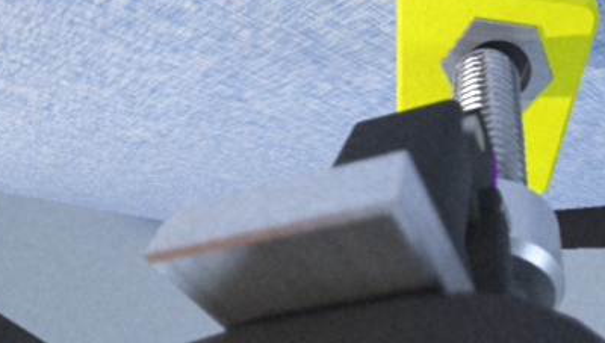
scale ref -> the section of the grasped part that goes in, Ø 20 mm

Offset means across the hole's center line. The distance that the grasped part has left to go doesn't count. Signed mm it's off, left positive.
3.3 mm

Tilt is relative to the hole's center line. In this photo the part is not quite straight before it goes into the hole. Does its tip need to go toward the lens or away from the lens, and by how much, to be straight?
Toward the lens, 3°

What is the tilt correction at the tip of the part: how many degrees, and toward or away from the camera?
3° toward the camera

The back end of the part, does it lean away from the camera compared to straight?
No
